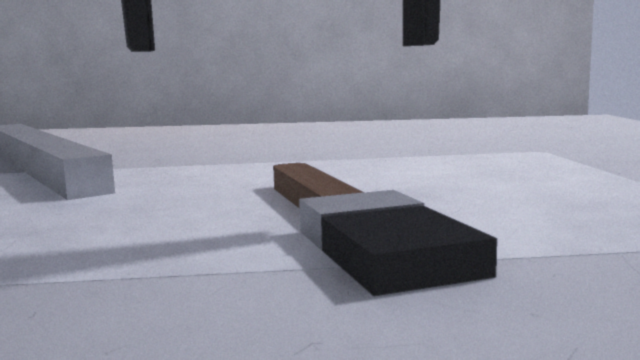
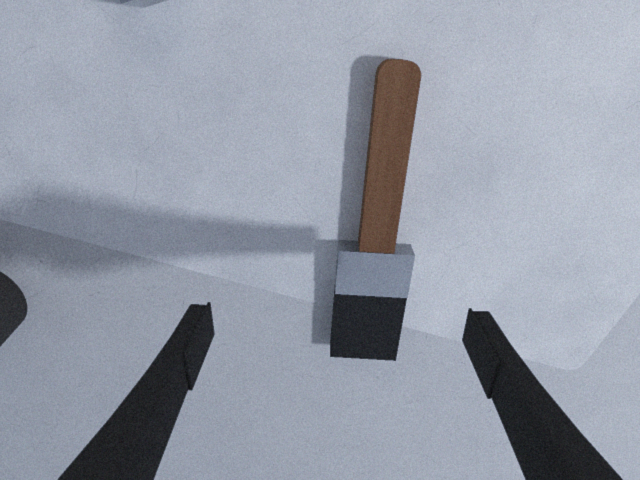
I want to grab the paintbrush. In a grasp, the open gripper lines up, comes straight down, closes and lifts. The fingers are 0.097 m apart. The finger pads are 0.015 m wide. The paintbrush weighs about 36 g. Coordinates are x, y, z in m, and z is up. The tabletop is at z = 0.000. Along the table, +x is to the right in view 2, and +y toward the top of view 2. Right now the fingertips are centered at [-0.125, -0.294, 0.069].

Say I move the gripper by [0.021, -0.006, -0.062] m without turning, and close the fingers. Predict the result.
It's held firmly, and lifts cleanly.
